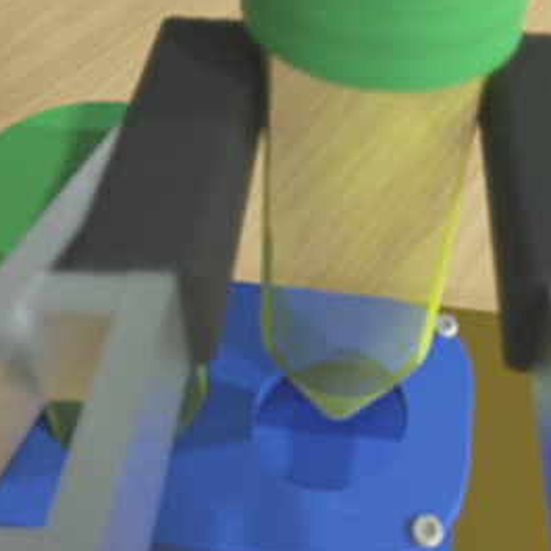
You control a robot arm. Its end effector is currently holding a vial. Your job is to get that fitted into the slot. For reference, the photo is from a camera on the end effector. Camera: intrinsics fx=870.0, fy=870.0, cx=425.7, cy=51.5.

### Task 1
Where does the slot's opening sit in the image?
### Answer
(329, 414)
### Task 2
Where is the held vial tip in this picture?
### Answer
(338, 401)
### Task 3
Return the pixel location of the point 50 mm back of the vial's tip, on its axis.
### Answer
(363, 175)
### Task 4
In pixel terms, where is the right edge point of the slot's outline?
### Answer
(407, 411)
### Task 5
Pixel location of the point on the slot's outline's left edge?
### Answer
(251, 416)
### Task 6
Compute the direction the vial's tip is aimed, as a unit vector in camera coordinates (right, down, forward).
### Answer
[-0.12, 0.78, 0.61]
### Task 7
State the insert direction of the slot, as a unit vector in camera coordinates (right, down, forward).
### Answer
[-0.07, 0.81, 0.59]
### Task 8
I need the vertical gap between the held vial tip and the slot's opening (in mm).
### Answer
5.6 mm
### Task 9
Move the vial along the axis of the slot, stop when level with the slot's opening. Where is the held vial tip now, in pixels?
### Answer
(337, 421)
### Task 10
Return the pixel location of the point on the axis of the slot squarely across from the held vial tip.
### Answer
(329, 393)
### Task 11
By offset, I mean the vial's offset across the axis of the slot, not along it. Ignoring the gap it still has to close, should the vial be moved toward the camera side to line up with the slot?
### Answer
No
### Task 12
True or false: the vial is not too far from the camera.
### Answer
True
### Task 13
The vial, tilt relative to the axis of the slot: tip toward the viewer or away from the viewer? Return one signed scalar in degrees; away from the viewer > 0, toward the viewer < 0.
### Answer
1.9
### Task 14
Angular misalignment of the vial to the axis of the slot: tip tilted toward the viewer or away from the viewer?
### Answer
Away
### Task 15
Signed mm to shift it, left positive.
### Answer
1.3 mm
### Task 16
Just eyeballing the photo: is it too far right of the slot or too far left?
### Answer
It's too far right.
